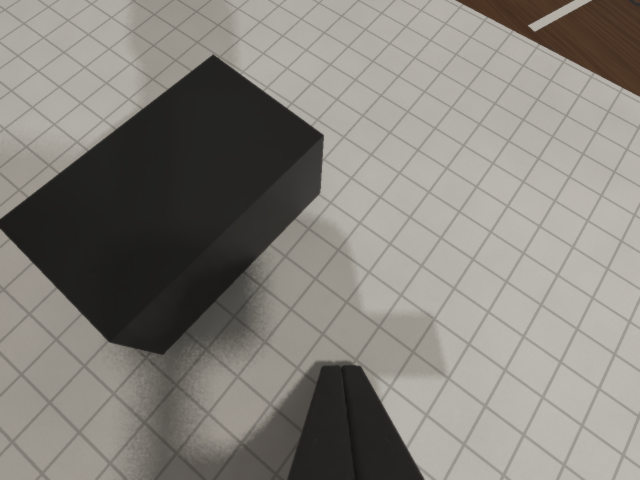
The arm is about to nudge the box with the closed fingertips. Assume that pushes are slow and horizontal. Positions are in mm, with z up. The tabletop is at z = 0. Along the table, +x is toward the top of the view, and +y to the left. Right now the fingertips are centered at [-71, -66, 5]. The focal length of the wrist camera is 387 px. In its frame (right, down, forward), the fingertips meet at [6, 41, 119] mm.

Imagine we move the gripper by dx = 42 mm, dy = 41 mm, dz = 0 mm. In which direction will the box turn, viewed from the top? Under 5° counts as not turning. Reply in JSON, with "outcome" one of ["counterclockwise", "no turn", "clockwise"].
{"outcome": "no turn"}
